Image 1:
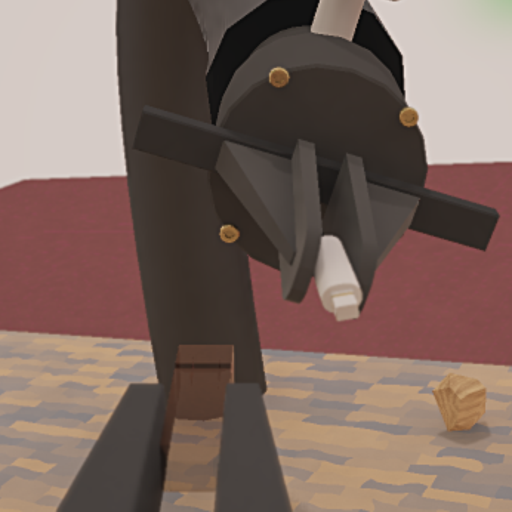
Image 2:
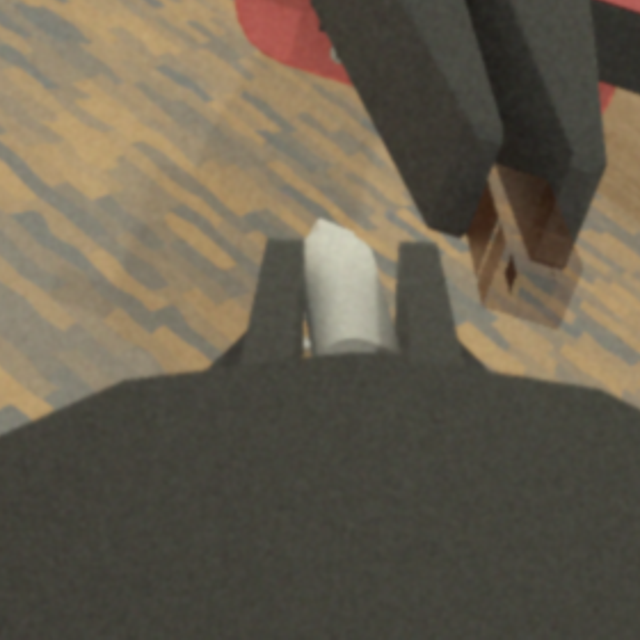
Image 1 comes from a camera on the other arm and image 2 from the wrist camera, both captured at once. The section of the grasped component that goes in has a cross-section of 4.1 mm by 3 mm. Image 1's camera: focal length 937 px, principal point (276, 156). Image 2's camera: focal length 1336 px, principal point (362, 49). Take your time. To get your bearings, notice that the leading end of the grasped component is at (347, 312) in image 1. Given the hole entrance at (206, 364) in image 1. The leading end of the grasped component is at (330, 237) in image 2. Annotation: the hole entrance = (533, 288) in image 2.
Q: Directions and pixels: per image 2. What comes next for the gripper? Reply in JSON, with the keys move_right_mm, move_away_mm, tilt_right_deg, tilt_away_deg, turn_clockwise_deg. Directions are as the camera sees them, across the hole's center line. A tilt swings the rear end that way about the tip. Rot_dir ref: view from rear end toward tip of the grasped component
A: {"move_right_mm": 20.0, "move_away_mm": 14.3, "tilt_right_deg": -6, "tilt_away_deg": -2, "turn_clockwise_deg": -8}

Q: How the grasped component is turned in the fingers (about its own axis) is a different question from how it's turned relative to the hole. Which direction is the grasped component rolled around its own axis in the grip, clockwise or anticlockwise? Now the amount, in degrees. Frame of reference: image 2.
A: clockwise, 25°
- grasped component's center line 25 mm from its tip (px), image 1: (325, 253)
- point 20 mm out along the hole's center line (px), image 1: (214, 308)
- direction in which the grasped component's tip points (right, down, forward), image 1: [0.11, 0.33, -0.94]
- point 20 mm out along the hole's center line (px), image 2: (561, 378)
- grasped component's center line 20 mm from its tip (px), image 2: (352, 334)
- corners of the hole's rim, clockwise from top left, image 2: (519, 268), (558, 281), (547, 308), (508, 296)
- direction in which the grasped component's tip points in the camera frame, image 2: [-0.11, -0.27, 0.96]
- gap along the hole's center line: 12 mm
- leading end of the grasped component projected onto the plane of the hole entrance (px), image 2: (331, 194)
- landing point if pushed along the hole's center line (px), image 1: (352, 345)

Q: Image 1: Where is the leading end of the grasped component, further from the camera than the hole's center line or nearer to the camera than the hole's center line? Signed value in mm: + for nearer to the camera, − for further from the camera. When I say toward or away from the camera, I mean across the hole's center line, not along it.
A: 3

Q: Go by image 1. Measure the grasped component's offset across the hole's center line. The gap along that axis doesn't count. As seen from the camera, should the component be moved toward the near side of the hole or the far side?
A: far

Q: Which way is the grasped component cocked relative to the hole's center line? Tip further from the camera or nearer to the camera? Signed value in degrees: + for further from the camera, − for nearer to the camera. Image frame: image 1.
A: 1

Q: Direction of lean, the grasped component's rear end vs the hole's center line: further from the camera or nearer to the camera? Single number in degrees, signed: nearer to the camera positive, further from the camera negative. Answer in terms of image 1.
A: 1
